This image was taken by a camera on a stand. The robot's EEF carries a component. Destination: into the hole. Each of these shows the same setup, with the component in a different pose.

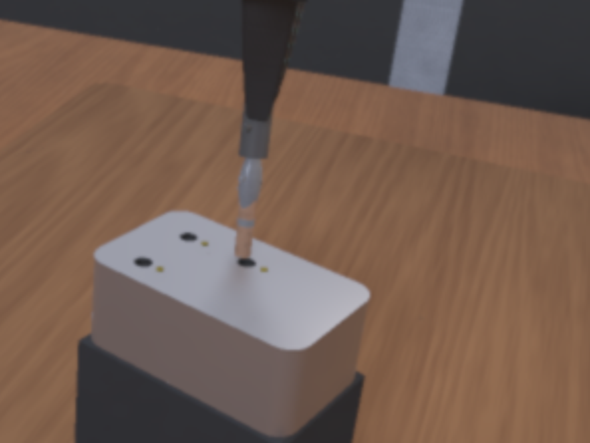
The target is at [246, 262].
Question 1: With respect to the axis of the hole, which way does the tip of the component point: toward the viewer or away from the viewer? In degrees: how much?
Toward, 13°

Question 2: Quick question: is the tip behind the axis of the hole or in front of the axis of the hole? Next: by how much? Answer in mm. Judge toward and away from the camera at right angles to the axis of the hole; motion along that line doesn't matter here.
Behind, 2 mm

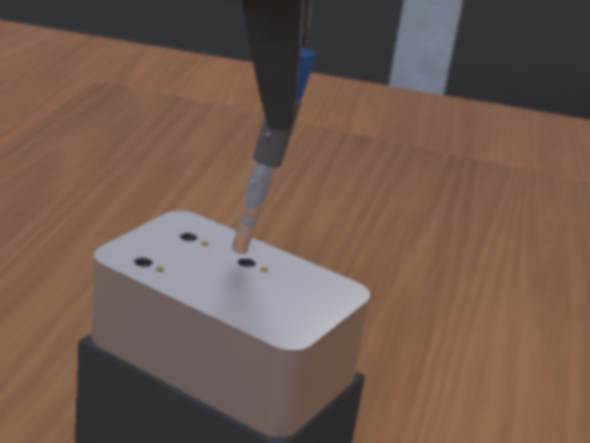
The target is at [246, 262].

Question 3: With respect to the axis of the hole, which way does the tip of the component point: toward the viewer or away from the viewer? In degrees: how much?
Away, 1°

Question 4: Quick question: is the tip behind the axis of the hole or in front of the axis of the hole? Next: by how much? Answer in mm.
0 mm

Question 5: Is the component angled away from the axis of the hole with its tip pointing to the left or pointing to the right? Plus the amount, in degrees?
Left, 9°

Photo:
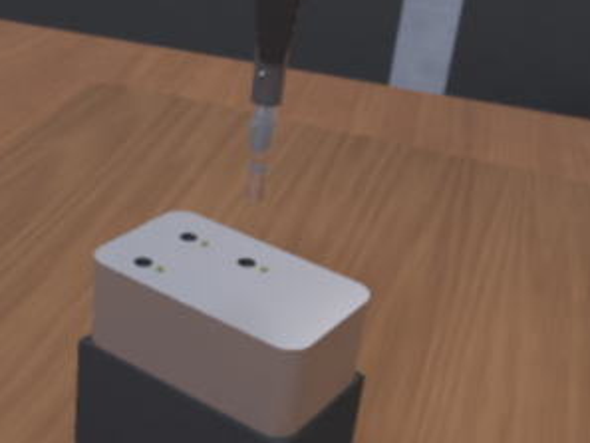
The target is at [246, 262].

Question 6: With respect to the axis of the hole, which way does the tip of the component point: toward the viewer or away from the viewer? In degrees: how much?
0°

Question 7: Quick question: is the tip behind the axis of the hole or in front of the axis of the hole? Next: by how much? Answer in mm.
0 mm

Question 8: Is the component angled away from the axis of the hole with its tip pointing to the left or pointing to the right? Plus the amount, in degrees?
0°

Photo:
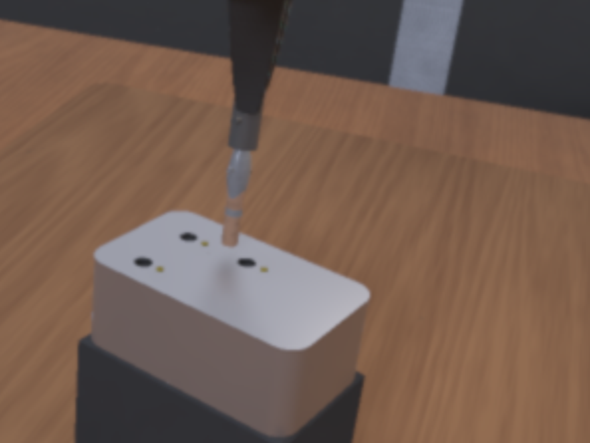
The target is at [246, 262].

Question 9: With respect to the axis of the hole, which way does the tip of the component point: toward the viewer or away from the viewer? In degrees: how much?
Toward, 7°

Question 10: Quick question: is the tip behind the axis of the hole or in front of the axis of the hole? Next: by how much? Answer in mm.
Behind, 3 mm

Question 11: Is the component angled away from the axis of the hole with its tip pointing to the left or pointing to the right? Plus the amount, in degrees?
Left, 1°

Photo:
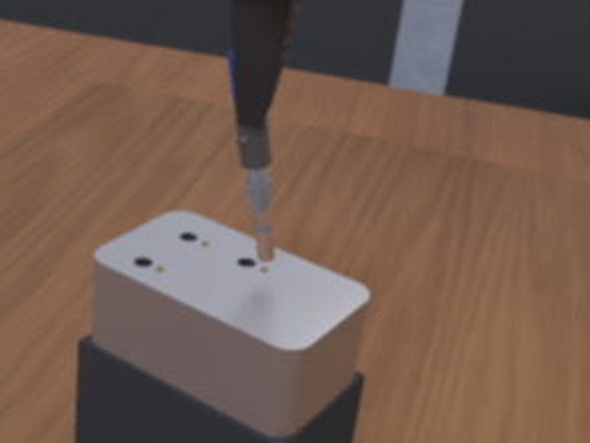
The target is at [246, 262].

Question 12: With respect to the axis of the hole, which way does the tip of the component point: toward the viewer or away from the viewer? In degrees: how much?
Away, 2°

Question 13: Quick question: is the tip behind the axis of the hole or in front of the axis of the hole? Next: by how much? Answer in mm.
In front, 6 mm

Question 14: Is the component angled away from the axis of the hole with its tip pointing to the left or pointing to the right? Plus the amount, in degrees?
Right, 12°

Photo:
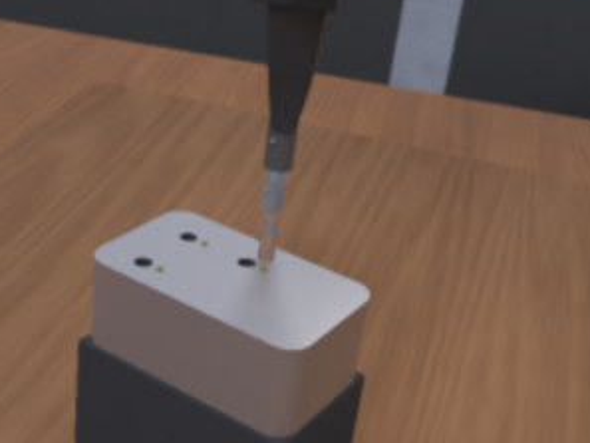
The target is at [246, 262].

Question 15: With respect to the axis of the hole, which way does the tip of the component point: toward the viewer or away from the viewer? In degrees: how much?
Toward, 1°

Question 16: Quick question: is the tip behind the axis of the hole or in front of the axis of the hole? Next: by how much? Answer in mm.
Behind, 3 mm

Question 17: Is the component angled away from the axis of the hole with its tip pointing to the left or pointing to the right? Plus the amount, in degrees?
0°

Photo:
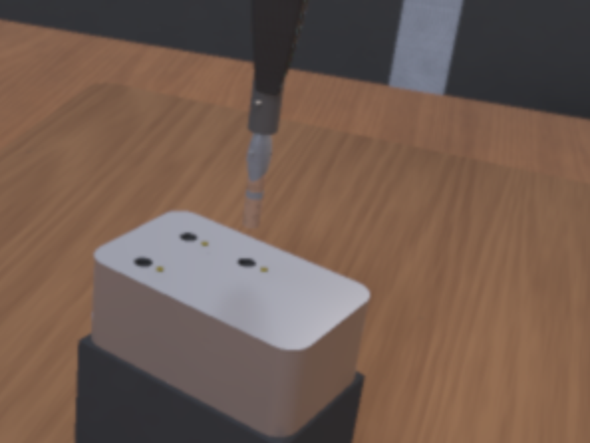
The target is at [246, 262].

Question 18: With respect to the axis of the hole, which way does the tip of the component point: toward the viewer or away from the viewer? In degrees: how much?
0°

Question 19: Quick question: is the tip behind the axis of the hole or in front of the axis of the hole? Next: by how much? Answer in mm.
0 mm

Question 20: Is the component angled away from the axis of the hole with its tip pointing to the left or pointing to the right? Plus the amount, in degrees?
0°

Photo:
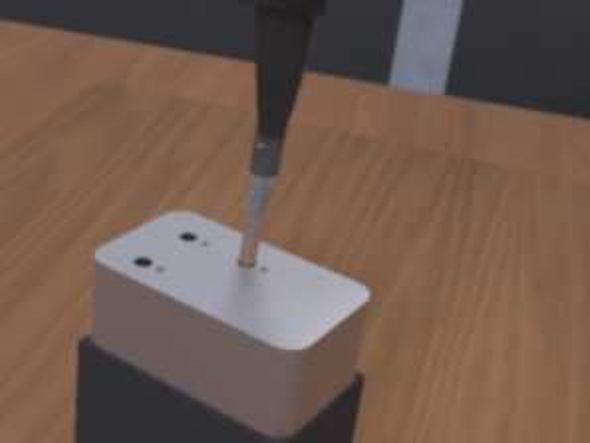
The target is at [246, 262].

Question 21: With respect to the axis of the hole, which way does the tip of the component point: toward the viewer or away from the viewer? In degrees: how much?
Away, 1°

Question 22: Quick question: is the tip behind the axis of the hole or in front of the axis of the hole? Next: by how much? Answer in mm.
0 mm

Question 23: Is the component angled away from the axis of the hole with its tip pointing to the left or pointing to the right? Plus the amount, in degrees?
Left, 3°
